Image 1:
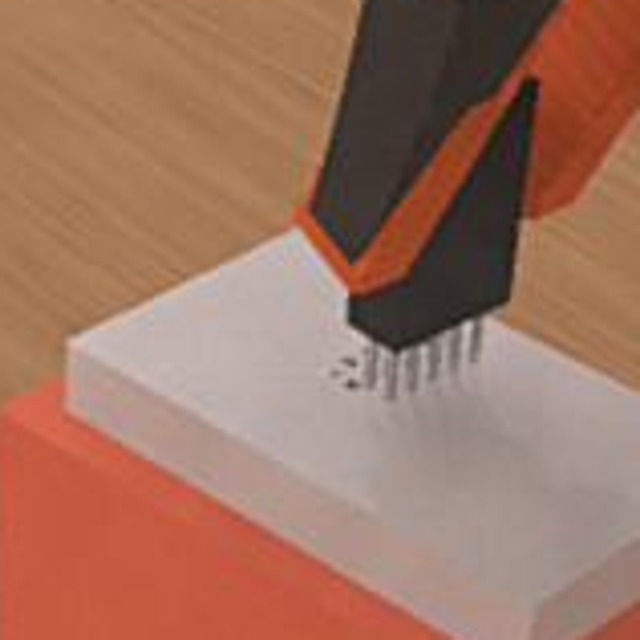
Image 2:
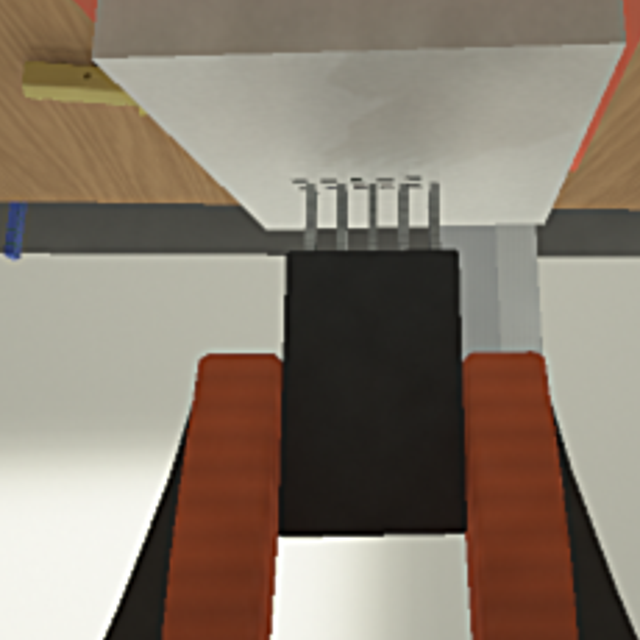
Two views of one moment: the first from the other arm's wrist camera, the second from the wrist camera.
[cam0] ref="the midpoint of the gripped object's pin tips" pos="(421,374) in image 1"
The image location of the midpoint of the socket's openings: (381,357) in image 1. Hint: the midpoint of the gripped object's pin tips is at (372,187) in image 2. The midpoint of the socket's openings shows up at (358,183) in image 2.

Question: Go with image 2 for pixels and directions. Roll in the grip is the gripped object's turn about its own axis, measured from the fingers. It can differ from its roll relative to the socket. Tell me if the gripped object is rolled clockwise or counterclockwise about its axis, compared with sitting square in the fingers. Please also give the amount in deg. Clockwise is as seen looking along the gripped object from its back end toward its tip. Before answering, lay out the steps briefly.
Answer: Across its tip, its midline runs from (307,188) to (437,187)
Square in the fingers, that would run from (307,188) to (437,187)
So it's rolled about 0°
Final answer: 0 degrees
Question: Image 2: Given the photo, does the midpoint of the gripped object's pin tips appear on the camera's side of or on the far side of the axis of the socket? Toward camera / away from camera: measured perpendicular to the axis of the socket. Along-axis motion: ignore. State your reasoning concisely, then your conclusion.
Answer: Image 2: tip at (372,187), socket at (358,183)
Image 1: tip at (421,374), socket at (381,357)
Let g be the gap along the axis, d the offset away from image 2's camera, and s the offset to the right in image 2
s ≈ 1.3 mm
In image 2 it looks 0.3 mm out along the axis: 0.97 g + 0.24 d = 0.3
In image 1 it looks 3.6 mm across the axis (right is positive): -0.73 d - 0.69 s = 3.6
Solving: g = 1.8 mm, d = -6.2 mm
Final answer: camera's side
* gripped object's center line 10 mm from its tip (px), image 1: (433,271)
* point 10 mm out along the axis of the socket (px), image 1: (391,256)
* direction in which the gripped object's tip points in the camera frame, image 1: [-0.05, 0.76, 0.65]
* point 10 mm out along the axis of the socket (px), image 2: (357,295)
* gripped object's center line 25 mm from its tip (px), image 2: (373,510)
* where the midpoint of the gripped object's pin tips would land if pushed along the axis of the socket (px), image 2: (372,166)
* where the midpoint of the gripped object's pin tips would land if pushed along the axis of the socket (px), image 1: (419,392)
